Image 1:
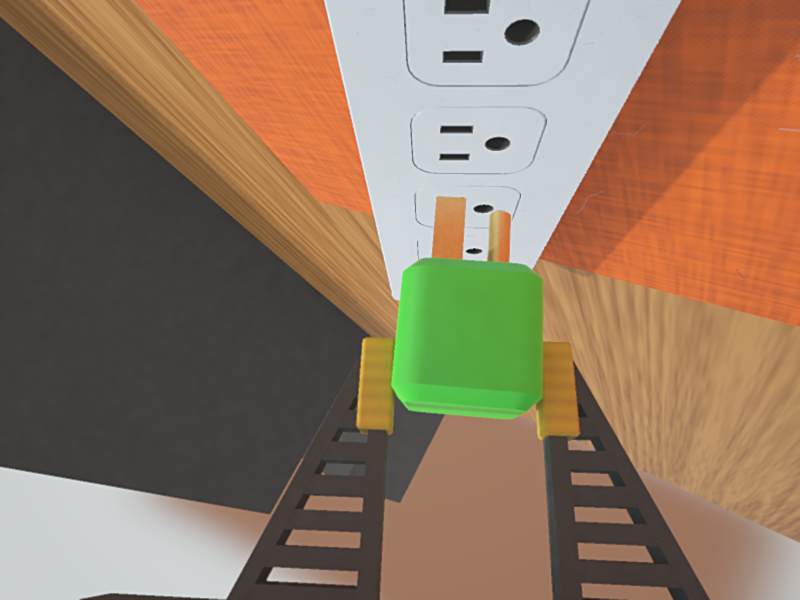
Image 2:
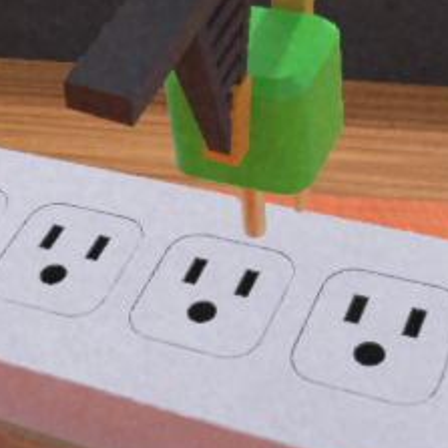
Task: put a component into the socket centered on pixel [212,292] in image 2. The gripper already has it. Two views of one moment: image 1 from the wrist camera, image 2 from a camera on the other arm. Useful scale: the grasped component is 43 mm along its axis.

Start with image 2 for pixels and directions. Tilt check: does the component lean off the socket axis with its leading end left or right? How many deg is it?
2° left
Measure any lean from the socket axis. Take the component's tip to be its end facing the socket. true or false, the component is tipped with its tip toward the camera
true
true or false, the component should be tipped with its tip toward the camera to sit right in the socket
false
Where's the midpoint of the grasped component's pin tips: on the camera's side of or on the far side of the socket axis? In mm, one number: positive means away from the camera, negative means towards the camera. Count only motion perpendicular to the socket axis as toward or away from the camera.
-5
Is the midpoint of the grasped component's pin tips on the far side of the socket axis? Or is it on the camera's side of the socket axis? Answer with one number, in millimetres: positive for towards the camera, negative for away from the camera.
5
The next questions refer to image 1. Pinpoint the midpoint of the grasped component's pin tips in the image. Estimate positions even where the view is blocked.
(473, 212)
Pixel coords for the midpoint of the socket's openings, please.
(475, 143)
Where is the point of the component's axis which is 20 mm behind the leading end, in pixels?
(468, 298)
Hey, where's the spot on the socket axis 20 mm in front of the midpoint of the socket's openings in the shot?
(475, 213)
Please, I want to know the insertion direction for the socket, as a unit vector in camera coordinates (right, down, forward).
[0.04, -0.96, 0.29]
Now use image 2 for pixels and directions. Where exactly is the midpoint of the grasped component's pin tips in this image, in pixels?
(265, 213)
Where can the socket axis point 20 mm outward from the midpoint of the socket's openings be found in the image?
(201, 228)
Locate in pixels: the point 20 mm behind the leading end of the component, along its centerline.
(259, 137)
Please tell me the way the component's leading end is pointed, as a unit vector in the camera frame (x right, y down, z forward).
[0.14, 0.81, 0.58]
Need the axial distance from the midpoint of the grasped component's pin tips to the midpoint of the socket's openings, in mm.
27
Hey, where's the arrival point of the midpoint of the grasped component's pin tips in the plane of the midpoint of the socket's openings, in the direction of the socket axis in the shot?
(276, 302)
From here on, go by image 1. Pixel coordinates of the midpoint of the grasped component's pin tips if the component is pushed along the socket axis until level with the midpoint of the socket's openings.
(472, 108)
